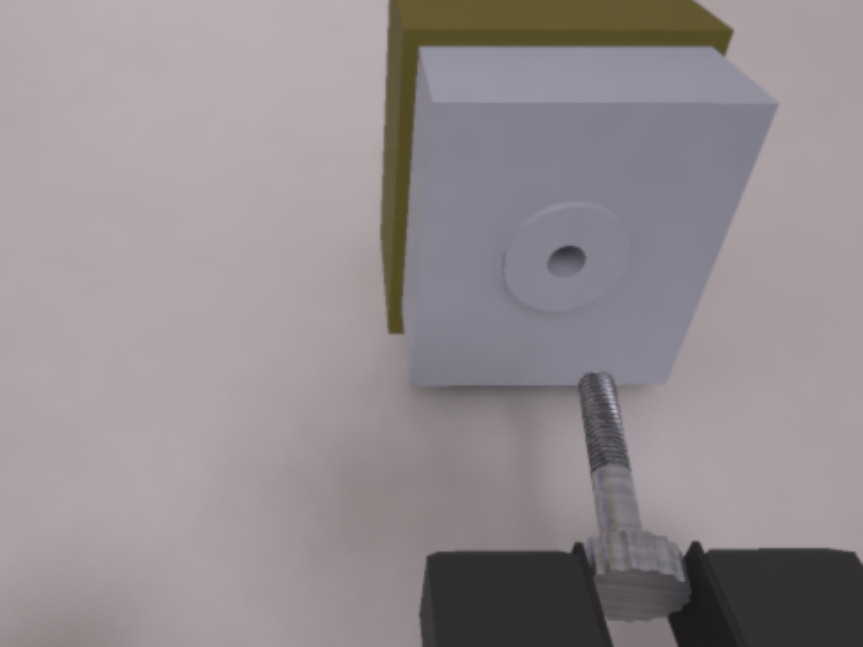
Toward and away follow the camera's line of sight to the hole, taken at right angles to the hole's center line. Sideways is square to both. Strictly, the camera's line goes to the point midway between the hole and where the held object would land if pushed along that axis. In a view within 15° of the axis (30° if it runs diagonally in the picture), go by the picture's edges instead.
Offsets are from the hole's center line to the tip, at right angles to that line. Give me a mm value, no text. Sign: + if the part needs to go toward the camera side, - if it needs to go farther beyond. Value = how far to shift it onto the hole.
-1
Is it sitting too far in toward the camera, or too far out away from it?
Too far in toward the camera
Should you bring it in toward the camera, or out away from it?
Out away from it
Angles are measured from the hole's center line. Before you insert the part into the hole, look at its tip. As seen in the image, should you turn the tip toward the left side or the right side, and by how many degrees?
The left side, 8 degrees
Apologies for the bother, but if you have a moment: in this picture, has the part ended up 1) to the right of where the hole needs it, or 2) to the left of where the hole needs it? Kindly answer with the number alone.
2
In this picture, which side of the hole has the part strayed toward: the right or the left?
It has strayed toward the left.
